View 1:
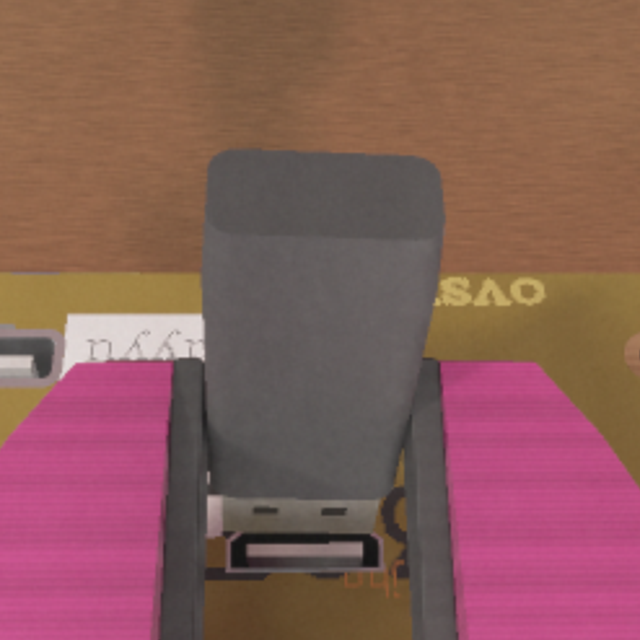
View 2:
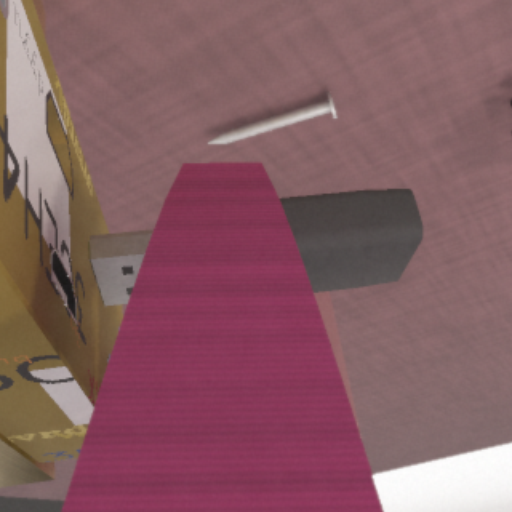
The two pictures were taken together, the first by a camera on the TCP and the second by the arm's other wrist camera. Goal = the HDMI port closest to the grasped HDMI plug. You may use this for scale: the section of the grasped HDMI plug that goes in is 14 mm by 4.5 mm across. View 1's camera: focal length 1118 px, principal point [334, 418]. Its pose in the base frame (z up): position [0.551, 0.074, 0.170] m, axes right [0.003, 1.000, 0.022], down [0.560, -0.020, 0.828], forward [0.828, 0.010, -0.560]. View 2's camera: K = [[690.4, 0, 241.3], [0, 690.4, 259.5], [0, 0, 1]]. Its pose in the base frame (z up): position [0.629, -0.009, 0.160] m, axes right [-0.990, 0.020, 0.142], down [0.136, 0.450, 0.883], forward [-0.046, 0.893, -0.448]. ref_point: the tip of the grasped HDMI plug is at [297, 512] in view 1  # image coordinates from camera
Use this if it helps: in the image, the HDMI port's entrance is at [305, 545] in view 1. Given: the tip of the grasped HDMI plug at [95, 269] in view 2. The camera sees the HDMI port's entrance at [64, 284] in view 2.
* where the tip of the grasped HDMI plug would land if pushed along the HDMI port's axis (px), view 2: [62, 273]
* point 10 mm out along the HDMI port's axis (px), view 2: [141, 274]
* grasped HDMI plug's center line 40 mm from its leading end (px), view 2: [392, 238]
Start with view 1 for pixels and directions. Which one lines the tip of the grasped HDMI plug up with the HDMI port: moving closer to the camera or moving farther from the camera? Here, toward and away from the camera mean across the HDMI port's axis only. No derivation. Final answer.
closer
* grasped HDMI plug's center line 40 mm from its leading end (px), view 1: [324, 210]
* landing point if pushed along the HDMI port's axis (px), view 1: [297, 534]
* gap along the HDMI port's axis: 4 mm
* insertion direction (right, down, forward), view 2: [-0.99, 0.12, -0.07]
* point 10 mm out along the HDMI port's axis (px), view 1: [305, 493]
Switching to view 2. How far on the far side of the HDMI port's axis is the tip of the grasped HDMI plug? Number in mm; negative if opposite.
0
